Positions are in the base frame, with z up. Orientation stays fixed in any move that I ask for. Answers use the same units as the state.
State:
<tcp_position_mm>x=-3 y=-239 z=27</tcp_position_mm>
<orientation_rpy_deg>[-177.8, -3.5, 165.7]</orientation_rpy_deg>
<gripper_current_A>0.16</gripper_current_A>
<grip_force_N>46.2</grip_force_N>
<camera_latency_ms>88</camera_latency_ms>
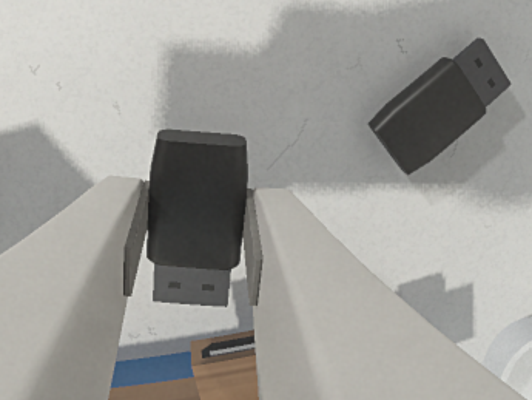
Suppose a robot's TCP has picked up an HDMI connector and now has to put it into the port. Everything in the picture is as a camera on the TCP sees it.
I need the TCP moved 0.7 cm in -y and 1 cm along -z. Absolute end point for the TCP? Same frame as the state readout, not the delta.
x=-3 y=-246 z=17
